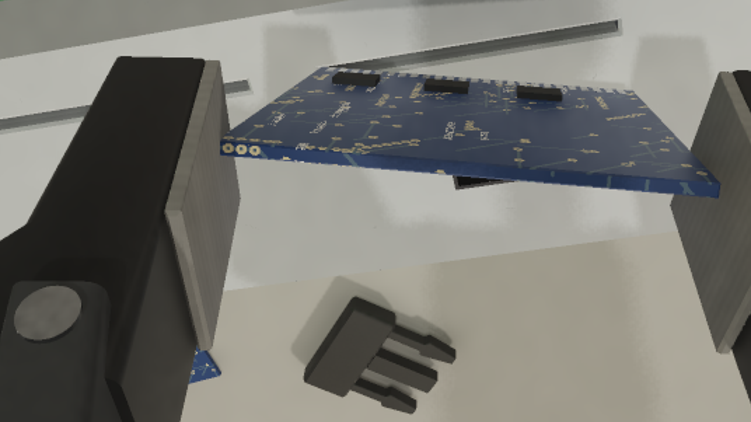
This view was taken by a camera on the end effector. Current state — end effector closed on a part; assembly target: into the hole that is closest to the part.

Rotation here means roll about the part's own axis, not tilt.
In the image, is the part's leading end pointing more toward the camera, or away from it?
Away
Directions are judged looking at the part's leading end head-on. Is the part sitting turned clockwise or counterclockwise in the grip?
Counterclockwise
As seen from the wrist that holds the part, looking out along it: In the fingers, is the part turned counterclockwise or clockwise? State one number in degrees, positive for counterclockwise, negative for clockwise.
-2.0
